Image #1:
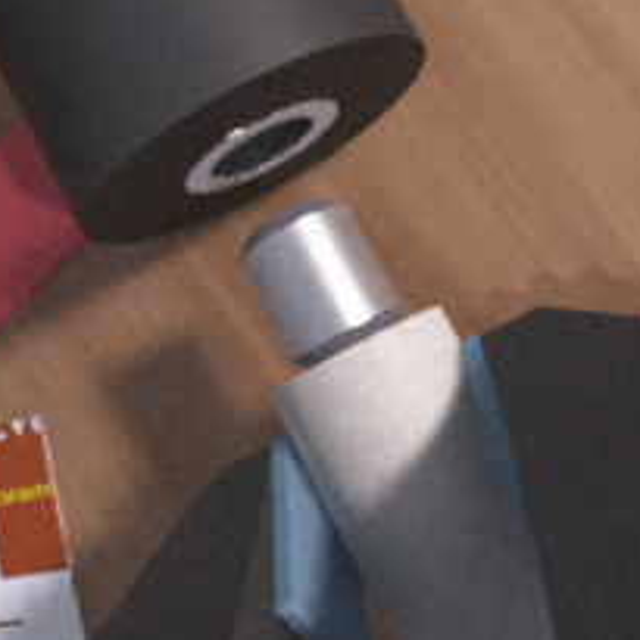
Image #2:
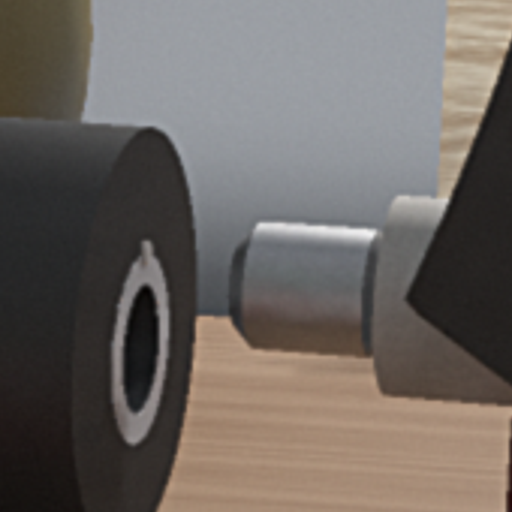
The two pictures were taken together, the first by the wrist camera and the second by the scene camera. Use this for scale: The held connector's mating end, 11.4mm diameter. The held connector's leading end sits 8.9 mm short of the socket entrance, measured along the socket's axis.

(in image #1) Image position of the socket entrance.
[262, 148]

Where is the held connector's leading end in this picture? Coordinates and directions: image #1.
[284, 220]

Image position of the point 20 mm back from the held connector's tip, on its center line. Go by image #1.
[384, 408]

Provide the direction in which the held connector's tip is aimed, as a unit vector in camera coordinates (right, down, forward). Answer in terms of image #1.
[-0.46, -0.88, 0.10]

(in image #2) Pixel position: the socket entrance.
[140, 349]

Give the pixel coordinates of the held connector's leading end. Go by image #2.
[239, 284]

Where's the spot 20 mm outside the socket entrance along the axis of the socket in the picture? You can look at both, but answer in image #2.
[357, 367]

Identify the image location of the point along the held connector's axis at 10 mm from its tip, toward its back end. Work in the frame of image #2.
[349, 292]

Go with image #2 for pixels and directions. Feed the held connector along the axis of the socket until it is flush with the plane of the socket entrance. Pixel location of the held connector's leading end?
[143, 276]

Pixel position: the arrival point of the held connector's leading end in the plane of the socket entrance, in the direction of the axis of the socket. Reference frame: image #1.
[241, 138]

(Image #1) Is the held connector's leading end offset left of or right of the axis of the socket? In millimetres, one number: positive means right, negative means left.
-1

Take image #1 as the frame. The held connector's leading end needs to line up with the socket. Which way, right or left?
right

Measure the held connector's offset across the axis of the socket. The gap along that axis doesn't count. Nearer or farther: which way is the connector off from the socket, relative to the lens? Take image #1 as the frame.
Nearer

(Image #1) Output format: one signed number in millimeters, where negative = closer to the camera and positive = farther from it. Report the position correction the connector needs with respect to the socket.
6
